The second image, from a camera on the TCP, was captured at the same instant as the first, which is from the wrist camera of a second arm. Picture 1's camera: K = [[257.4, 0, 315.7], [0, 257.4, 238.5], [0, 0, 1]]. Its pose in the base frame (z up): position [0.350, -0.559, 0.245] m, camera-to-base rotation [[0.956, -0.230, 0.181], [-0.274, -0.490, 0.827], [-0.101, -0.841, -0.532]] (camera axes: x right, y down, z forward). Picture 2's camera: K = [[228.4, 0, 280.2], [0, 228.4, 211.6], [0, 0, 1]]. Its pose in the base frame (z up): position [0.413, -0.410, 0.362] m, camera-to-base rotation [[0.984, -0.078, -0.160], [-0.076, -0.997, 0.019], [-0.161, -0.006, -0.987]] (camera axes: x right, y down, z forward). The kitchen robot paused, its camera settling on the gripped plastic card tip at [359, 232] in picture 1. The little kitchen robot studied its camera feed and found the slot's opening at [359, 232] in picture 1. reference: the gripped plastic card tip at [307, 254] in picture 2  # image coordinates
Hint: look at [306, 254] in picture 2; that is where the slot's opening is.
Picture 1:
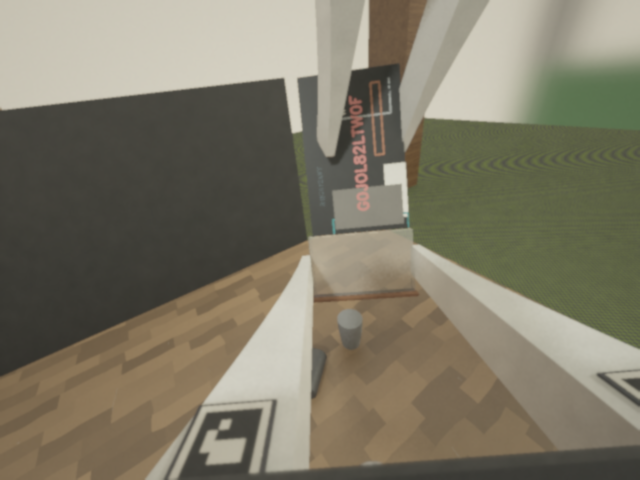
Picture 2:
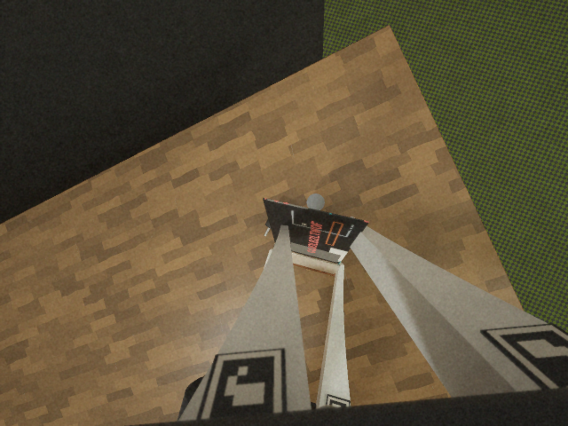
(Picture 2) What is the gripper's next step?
It's lined up and straight, so slide it straight in.
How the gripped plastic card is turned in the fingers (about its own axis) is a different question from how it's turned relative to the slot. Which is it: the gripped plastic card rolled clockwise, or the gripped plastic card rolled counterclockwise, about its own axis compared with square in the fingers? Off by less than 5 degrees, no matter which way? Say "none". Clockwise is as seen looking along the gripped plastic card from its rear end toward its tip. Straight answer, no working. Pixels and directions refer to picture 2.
clockwise
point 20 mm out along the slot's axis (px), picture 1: [356, 197]
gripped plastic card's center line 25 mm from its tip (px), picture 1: [356, 187]
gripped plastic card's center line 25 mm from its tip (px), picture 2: [308, 246]
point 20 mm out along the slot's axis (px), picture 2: [307, 247]
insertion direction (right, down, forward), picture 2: [0.06, 0.43, 0.90]
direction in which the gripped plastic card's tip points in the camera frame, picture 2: [0.06, 0.43, 0.90]
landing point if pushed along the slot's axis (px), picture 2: [307, 255]
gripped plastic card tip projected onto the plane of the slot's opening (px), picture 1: [360, 232]
